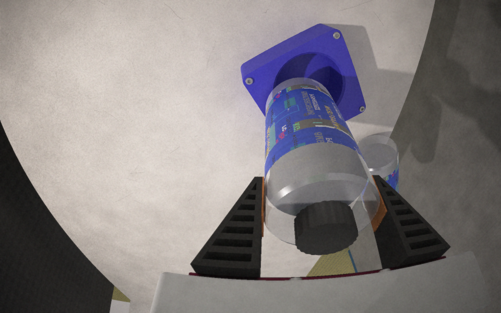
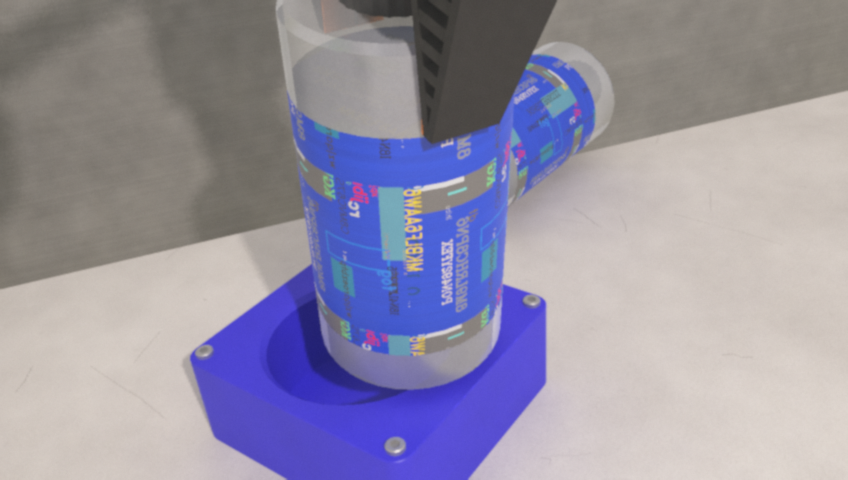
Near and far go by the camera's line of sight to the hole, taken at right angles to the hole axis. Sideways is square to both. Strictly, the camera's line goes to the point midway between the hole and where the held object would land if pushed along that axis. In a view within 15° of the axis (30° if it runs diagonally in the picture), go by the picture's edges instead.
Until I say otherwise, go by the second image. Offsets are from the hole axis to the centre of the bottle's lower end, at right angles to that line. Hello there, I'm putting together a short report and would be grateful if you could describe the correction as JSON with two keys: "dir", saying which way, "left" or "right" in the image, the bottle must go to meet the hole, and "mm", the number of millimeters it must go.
{"dir": "left", "mm": 18}
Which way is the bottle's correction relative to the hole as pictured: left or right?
Left
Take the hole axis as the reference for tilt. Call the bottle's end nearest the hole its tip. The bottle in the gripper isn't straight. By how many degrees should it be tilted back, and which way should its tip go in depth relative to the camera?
8°, tip toward the camera
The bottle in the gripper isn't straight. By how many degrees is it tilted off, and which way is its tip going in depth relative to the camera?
8°, tip away from the camera
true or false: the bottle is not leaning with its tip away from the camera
false
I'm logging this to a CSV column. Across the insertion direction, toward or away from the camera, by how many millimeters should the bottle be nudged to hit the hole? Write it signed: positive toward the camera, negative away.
-6
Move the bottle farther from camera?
Yes
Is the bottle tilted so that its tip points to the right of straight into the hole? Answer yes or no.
no
